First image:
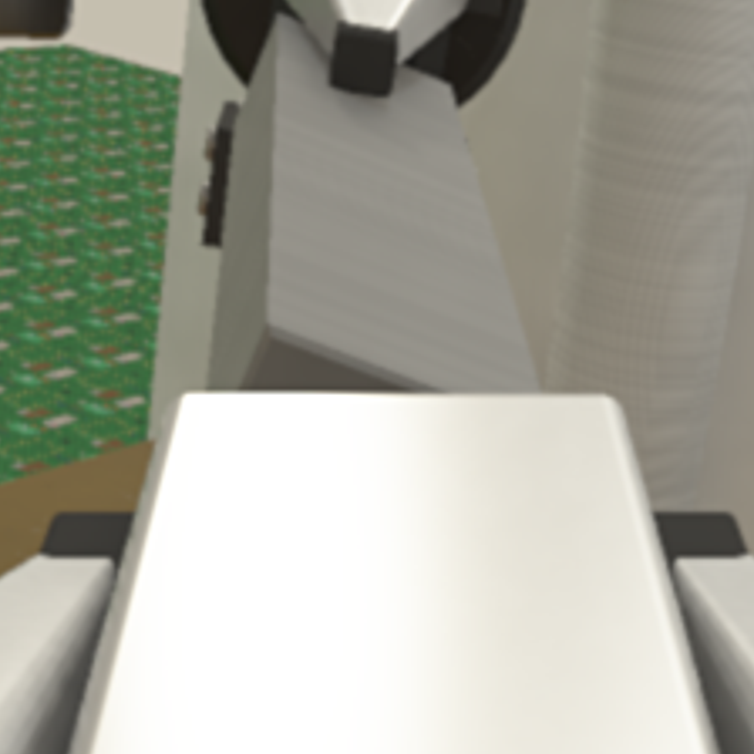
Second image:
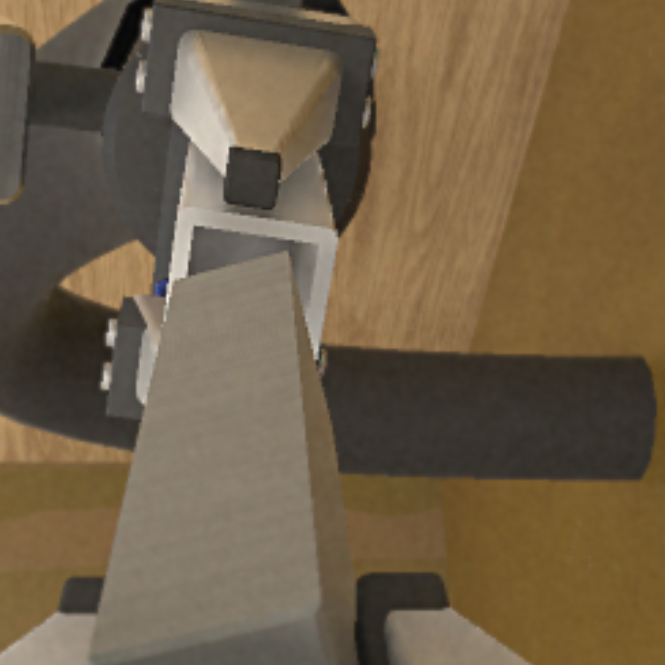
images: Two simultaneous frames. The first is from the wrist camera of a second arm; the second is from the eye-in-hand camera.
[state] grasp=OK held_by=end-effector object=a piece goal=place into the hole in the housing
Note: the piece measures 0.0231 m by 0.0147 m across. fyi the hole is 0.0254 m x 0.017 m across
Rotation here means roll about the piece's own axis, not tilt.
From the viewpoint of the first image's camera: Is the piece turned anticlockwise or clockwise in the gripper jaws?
Clockwise
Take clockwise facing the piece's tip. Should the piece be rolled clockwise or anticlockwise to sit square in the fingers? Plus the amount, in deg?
14.1° anticlockwise
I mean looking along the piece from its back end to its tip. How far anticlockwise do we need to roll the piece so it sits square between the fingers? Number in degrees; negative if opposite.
-14.1
